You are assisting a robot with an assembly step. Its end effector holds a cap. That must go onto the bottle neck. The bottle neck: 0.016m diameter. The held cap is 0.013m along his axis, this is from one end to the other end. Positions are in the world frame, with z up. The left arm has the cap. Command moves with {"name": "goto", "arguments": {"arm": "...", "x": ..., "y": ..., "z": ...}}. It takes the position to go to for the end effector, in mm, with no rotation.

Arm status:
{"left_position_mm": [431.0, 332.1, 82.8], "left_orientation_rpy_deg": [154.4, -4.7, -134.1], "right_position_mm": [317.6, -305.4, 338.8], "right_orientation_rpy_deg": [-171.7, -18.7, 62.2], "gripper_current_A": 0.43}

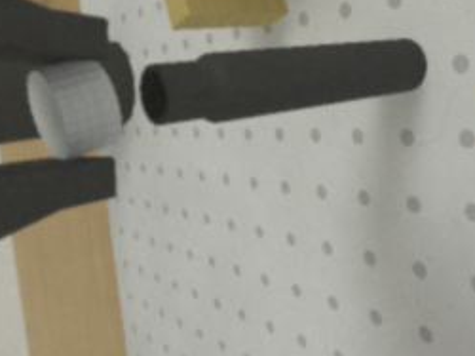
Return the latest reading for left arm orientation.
[154.4, -4.7, -134.1]

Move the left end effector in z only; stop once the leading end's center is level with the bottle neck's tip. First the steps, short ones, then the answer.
Now at [431.0, 332.1, 82.8]
Move by [0.0, 0.0, -13.2]
x: 431.0 + 0.0 = 431.0
y: 332.1 + 0.0 = 332.1
z: 82.8 - 13.2 = 69.6
Final answer: {"name": "goto", "arguments": {"arm": "left", "x": 431.0, "y": 332.1, "z": 69.6}}
